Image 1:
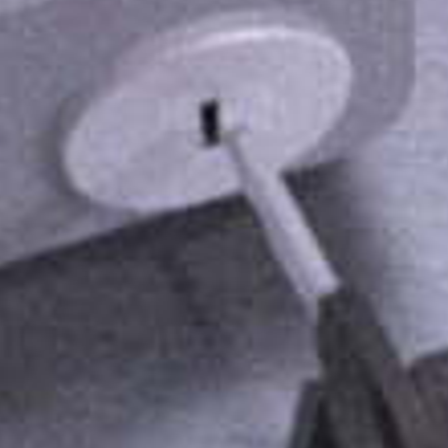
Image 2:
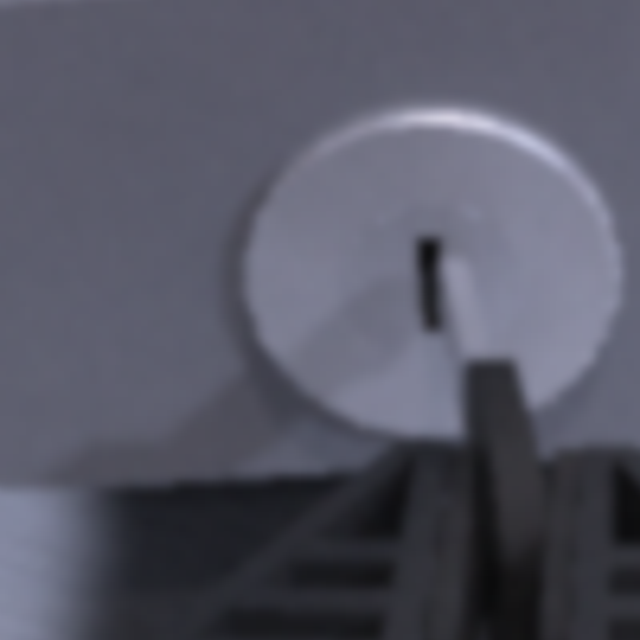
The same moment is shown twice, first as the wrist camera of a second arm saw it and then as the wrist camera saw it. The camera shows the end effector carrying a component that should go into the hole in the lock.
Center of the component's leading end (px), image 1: (232, 133)
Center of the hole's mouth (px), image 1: (210, 124)
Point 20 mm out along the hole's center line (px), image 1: (273, 296)
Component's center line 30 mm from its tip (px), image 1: (367, 384)
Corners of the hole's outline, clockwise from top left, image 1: (197, 104), (218, 97), (222, 144), (202, 150)
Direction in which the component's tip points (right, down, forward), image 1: [-0.43, -0.67, 0.61]
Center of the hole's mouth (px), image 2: (431, 285)
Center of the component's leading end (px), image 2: (450, 289)
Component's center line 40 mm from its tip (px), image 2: (522, 599)
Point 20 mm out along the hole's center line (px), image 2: (427, 424)
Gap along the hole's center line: 2.2 mm
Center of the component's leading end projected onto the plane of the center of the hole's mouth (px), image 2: (450, 275)
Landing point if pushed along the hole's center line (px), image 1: (225, 115)
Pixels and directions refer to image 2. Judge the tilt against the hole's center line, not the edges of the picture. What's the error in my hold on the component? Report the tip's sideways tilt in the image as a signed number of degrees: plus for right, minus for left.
-7°
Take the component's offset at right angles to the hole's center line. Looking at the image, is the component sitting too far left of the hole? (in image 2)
No
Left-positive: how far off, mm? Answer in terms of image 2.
-1.5 mm
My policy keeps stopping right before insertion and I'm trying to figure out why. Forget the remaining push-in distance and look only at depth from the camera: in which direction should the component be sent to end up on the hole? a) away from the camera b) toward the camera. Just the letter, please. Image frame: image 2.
a
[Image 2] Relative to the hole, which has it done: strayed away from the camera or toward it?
toward
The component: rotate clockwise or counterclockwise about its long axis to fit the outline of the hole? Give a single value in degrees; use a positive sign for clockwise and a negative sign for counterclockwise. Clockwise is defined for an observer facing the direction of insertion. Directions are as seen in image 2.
-2
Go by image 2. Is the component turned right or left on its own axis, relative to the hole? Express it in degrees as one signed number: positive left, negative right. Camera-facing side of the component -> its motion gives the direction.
-2
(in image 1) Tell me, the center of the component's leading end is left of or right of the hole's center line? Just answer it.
Right
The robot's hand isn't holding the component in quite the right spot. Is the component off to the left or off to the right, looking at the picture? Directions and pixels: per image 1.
It's off to the right.
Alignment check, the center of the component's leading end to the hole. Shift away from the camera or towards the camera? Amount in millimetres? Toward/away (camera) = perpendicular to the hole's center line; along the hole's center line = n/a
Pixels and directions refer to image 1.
Away, 0.6 mm
